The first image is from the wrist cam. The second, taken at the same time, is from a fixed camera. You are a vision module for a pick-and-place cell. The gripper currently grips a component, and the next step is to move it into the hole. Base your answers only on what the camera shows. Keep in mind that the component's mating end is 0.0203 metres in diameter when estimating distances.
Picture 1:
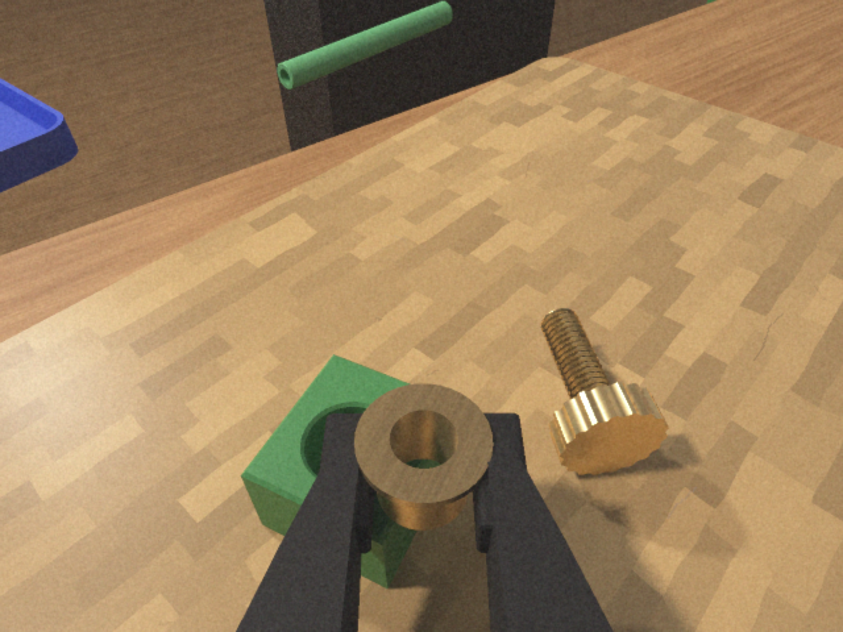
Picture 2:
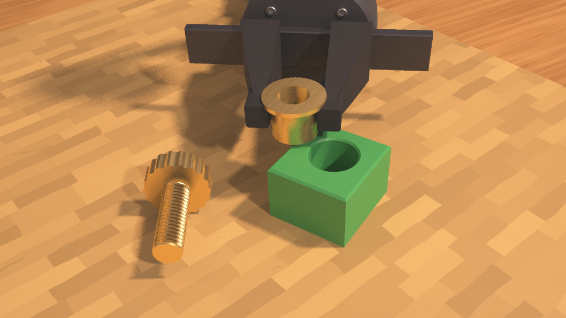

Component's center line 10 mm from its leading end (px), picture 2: x=294, y=111
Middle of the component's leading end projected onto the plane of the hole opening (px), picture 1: x=422, y=490
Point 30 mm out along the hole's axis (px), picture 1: x=335, y=361
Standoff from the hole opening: 2.1 mm
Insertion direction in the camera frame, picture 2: [0.04, 0.77, 0.63]
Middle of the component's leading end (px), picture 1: x=422, y=485
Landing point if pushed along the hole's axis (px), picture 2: x=295, y=134
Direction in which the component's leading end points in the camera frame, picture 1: [-0.01, 0.72, 0.70]
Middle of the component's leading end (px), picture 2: x=295, y=130
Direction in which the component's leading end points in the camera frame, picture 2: [0.05, 0.76, 0.64]

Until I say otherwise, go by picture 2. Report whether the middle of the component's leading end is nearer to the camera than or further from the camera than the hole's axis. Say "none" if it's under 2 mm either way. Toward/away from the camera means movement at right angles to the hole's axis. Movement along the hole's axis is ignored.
Further

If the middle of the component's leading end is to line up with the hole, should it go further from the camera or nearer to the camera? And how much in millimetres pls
14.0 mm nearer
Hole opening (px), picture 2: x=333, y=154
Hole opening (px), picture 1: x=349, y=441
